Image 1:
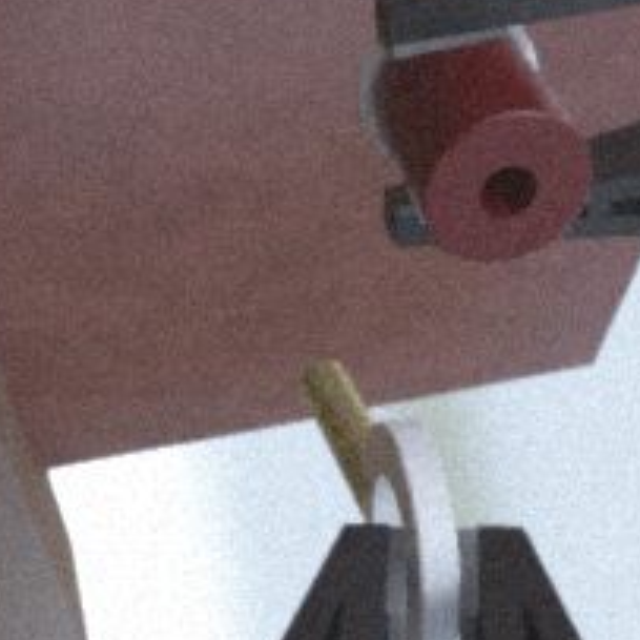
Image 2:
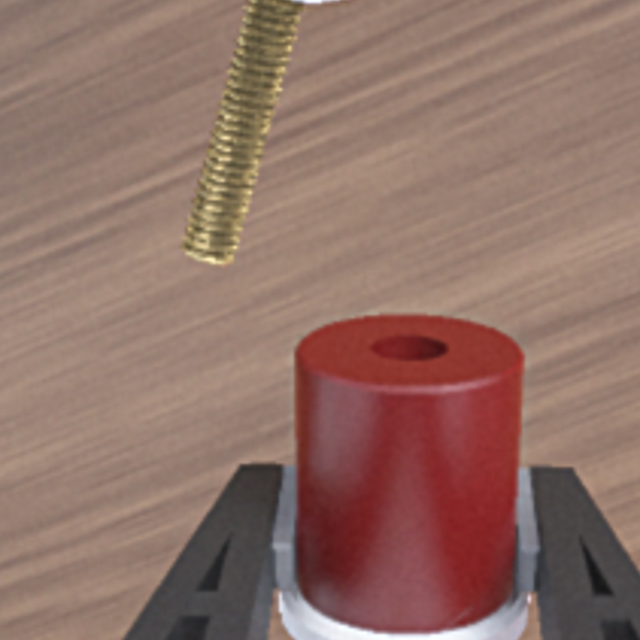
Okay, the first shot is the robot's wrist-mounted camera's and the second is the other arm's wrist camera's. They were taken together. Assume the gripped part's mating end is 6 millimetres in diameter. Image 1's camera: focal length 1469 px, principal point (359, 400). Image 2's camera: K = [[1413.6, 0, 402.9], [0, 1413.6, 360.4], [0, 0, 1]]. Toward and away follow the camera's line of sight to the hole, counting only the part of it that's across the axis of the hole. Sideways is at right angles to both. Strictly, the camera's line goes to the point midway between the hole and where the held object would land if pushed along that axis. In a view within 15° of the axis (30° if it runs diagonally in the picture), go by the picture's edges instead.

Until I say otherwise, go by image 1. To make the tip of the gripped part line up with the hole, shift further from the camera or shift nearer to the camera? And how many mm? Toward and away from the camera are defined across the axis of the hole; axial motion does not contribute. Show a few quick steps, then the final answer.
Image 1: tip at (323, 381), hole at (508, 192)
Image 2: tip at (206, 255), hole at (409, 347)
Let g be the gap along the axis, d the offset away from image 1's camera, and s the offset to the right in image 1
s ≈ -29.3 mm
In image 1 it looks 8.0 mm out along the axis: 0.62 g + 0.78 d + 0.11 s = 8.0
In image 2 it looks 9.4 mm out along the axis: 0.94 g - 0.1 d - 0.31 s = 9.4
Solving: g = 1.7 mm, d = 13.0 mm
Answer: 13.0 mm nearer

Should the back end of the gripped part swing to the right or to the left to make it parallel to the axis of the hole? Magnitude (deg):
6° left

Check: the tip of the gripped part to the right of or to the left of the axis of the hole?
Left

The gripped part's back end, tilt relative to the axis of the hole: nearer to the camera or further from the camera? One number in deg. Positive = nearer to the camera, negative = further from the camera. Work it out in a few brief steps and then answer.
If it were straight, the gripped part would be seen about 42° from end-on
It's seen about 26° from end-on
Its back end leans 42 - 26 = 16° nearer to the camera, so its tip points further from the camera
Answer: +16
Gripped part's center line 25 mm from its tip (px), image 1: (371, 472)
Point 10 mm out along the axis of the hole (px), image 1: (537, 240)
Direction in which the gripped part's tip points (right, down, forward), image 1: [-0.23, -0.40, 0.89]
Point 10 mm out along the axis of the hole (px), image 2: (411, 240)
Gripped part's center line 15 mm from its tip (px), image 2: (243, 120)
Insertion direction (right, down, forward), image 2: [-0.02, 0.94, 0.34]
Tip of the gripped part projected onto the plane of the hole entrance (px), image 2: (207, 270)
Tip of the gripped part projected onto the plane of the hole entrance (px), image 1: (320, 373)

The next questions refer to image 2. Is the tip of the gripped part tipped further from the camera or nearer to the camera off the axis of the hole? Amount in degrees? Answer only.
2° further
